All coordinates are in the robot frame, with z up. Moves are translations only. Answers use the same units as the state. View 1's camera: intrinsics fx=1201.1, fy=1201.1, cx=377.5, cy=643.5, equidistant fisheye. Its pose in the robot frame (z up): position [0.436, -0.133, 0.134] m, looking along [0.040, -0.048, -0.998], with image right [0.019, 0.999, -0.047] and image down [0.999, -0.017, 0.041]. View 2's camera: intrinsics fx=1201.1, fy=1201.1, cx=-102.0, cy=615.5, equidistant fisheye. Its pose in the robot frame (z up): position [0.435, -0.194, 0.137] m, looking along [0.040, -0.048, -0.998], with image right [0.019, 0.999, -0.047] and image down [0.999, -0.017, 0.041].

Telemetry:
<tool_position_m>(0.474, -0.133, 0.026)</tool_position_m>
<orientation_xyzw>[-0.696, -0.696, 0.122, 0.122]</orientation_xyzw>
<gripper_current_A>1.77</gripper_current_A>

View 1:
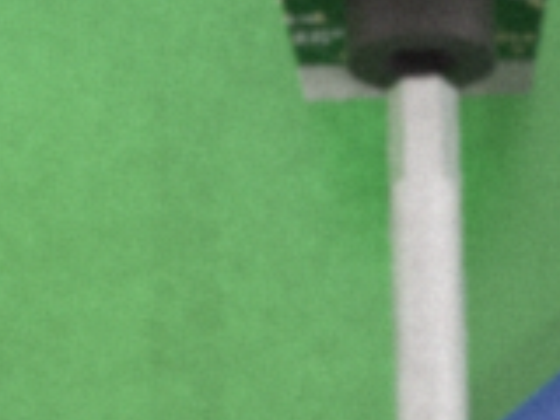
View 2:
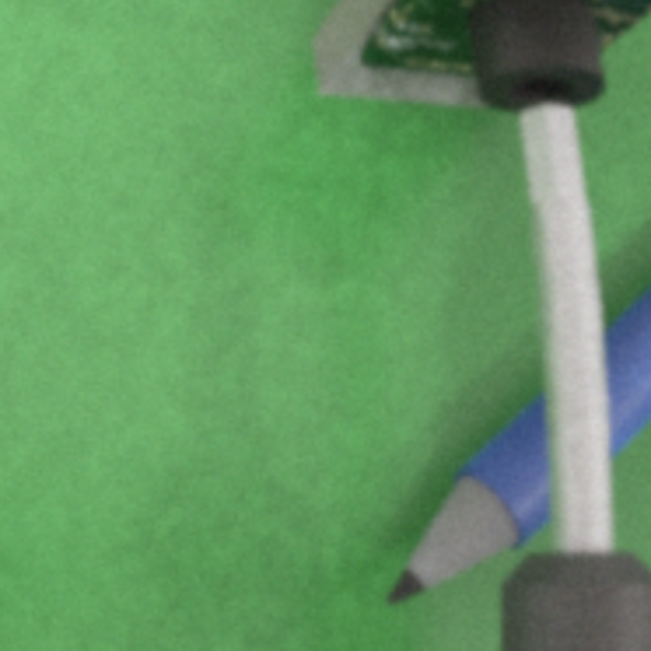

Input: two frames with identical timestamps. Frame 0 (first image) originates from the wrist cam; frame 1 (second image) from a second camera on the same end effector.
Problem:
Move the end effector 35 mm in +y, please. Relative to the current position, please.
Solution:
(0.000, 0.035, 0.000)

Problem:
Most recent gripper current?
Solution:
1.77 A

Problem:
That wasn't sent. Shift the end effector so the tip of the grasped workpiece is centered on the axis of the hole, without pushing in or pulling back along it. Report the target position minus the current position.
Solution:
(0.000, 0.000, 0.000)
